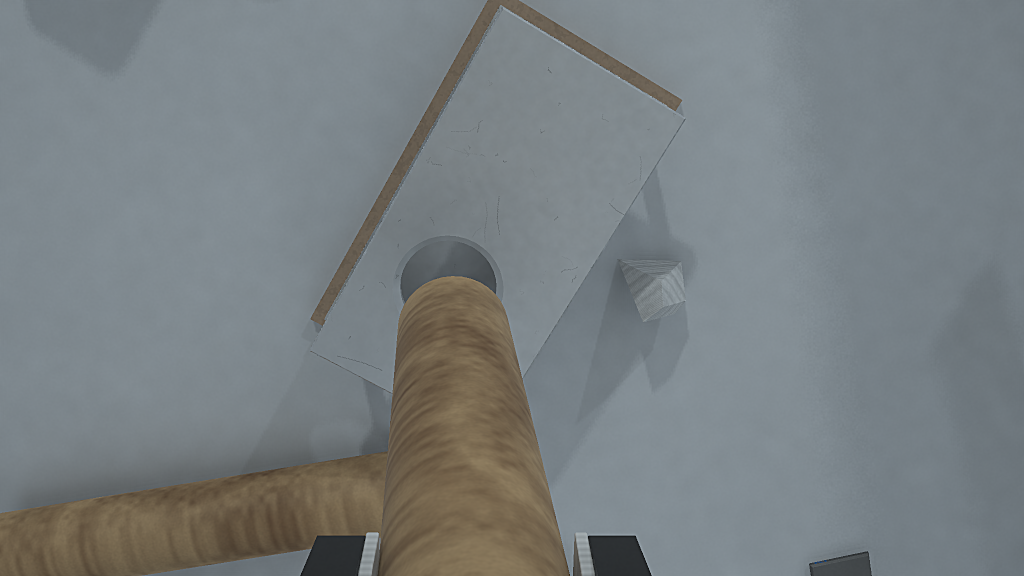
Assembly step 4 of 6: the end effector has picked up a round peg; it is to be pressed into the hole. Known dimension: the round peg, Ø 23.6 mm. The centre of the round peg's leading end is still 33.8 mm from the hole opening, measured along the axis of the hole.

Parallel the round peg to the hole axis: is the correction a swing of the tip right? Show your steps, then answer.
Tip at (453, 329)
50 mm back along its center line: (461, 427)
If it were straight, that would be at (445, 426)
The difference has a component of 15.7 px right
At about 6.01 px/mm, that's 15.7 / 6.01 = 2.6 mm
Its tail end leans asin(2.6 / 50) = 3° that way, so its tip points left
Answer: Yes
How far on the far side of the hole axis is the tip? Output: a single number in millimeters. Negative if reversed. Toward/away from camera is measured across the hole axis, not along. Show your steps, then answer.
Tip at (453, 329), hole at (448, 289)
Gap along the axis ≈ 33.8 mm
Pushed straight in, it lands at (457, 284)
Its miss has a component of 5.4 px towards the camera
Scale that way ≈ 3.9 px/mm
Offset = 5.4 / 3.9 = 1.4 mm
Answer: -1.4
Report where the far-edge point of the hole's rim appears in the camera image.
(443, 334)
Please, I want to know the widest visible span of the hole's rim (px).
97 px
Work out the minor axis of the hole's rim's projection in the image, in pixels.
92 px
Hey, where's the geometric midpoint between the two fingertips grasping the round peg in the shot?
(476, 570)
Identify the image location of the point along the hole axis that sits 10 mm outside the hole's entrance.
(446, 301)
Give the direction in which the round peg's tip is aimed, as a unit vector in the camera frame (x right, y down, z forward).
[-0.08, -0.29, 0.95]
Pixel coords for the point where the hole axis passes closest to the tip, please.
(443, 334)
